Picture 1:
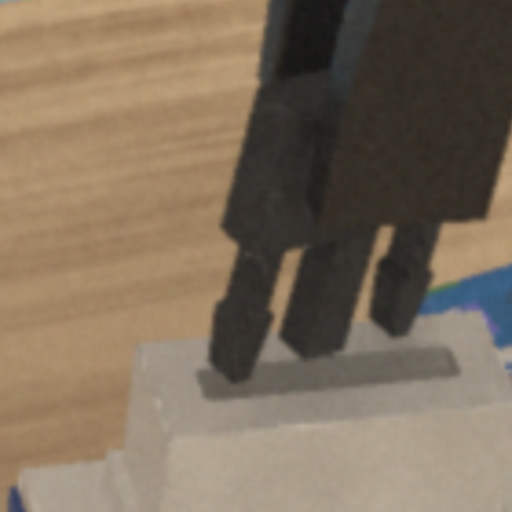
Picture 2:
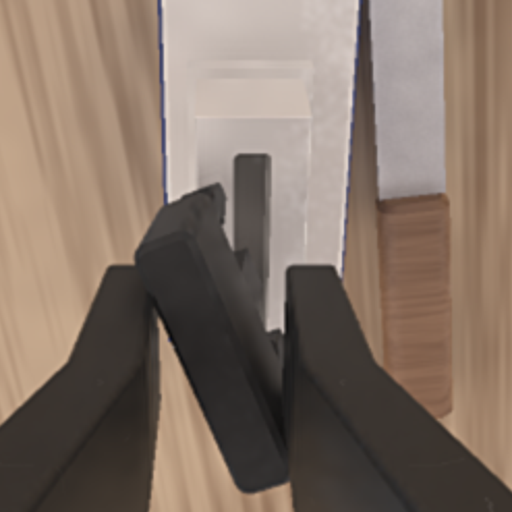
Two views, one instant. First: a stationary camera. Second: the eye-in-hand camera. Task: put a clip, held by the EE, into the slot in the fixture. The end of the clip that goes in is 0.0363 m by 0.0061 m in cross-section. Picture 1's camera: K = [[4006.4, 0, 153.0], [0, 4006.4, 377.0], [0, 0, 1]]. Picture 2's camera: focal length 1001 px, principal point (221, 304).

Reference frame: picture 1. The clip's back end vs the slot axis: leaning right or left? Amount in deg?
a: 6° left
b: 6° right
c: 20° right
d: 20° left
b
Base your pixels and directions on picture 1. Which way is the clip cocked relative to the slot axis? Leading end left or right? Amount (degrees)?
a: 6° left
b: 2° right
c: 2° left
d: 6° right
a
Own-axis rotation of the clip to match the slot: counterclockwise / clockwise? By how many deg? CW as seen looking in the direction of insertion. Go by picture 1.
clockwise, 23°
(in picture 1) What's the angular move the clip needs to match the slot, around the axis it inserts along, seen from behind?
23 degrees clockwise
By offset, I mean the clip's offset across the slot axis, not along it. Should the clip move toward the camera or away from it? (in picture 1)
toward
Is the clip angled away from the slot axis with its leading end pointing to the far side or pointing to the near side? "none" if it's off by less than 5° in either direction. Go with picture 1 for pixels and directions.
near side
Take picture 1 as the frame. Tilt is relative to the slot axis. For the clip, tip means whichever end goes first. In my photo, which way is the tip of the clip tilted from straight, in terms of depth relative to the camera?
Toward the camera
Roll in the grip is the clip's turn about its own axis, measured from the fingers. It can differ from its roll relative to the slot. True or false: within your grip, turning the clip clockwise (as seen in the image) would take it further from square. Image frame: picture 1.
False
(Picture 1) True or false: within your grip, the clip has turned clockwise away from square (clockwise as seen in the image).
False
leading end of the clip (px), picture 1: (309, 346)
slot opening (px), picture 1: (328, 372)
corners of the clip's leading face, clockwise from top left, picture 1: (205, 359), (384, 310), (411, 334), (231, 384)
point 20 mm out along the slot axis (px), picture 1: (345, 263)
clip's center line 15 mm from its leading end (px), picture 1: (335, 258)
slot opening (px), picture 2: (251, 250)
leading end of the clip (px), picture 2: (239, 270)
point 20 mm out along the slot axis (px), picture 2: (254, 303)
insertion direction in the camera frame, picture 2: [0.00, -0.48, 0.88]
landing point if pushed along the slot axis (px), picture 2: (238, 262)
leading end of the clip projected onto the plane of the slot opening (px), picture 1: (307, 363)
